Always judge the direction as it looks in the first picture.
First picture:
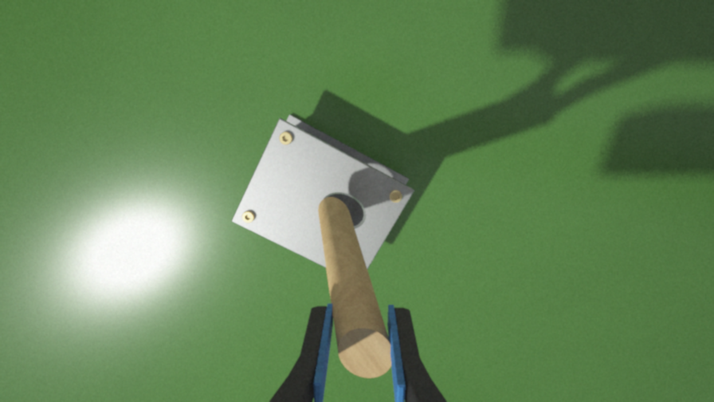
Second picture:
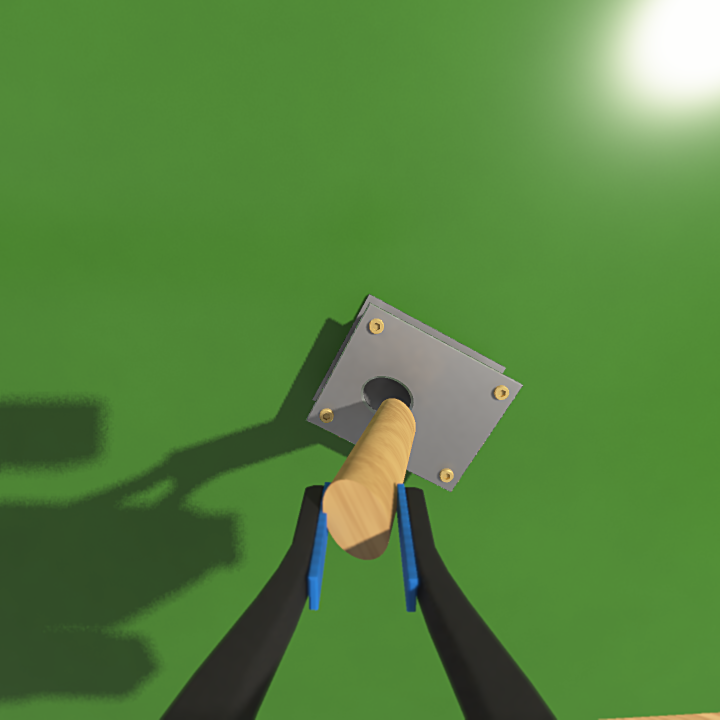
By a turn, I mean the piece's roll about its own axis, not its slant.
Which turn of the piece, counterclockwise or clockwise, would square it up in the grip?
Clockwise

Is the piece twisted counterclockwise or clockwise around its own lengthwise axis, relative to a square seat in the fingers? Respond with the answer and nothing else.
Counterclockwise
